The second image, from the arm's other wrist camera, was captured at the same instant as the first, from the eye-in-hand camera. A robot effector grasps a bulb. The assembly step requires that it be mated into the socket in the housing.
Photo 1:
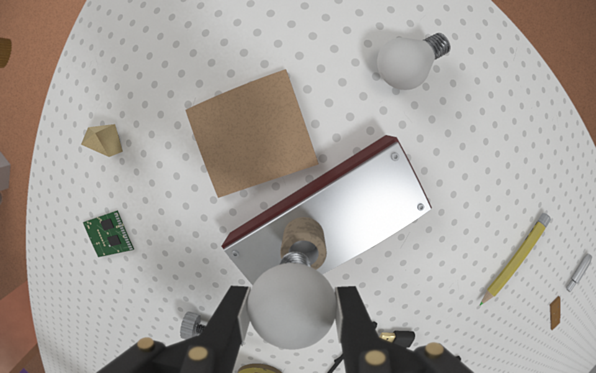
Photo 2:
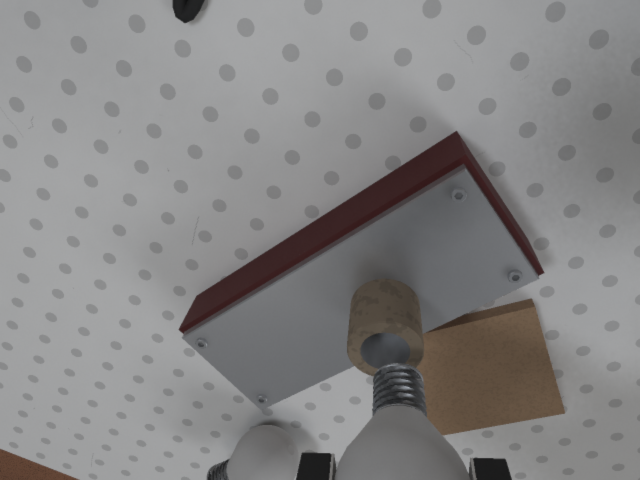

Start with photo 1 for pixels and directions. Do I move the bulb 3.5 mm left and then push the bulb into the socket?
Not yet. That move goes the wrong way. Tilt the bulb's back end 3.4° away from the camera, pivoting on its leading end. Shift the bulb 3.5 mm right. Then push it straight in.

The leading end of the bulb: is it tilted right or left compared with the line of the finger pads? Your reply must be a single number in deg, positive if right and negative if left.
0.0

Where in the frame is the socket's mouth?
(303, 253)

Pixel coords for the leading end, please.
(295, 264)

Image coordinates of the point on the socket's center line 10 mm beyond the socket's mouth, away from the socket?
(303, 264)

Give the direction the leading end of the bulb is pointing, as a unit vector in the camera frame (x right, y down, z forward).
[0.03, -0.18, 0.98]

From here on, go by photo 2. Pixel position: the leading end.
(398, 378)

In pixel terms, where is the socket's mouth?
(385, 351)

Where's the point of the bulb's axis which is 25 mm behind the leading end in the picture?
(401, 464)

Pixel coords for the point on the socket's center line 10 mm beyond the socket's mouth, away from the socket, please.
(385, 377)

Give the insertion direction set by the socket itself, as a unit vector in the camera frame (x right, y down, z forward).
[0.11, -0.50, 0.86]

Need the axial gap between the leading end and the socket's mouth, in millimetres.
10.4 mm

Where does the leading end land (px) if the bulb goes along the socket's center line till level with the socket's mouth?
(397, 351)

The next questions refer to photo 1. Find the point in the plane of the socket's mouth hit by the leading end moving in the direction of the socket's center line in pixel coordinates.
(296, 253)
